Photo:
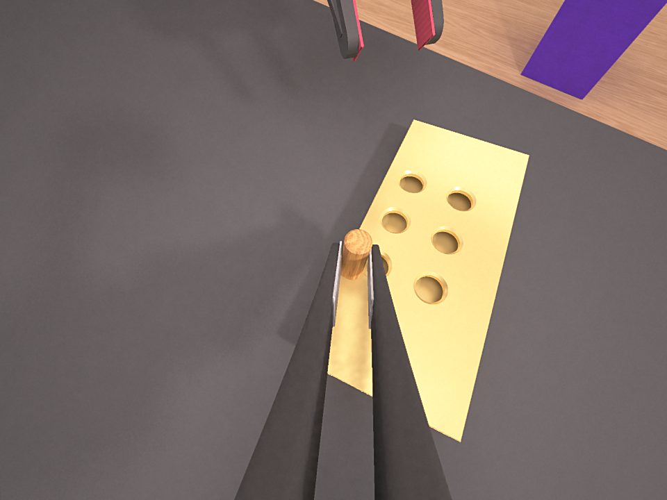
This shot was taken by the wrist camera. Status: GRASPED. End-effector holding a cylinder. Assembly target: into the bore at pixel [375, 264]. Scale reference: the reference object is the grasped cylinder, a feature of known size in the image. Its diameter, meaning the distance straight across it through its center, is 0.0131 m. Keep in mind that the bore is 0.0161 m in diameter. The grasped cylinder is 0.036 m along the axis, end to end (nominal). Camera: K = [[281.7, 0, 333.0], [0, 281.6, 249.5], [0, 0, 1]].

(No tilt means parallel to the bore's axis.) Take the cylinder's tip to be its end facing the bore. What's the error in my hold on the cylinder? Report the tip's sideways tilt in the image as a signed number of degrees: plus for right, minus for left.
-2.4°
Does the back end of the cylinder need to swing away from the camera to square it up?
No
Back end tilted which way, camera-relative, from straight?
Away from the camera.
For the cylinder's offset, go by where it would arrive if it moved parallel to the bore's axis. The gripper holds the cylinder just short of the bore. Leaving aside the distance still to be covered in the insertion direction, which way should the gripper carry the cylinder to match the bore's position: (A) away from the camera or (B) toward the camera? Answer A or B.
A
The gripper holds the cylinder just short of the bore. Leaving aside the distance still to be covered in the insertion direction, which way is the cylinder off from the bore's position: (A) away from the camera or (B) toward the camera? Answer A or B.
B
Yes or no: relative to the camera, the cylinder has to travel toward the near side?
No
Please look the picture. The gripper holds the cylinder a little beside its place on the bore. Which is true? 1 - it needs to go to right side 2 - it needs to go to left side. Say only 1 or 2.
1
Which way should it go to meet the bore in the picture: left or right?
Right
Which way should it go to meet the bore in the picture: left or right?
Right
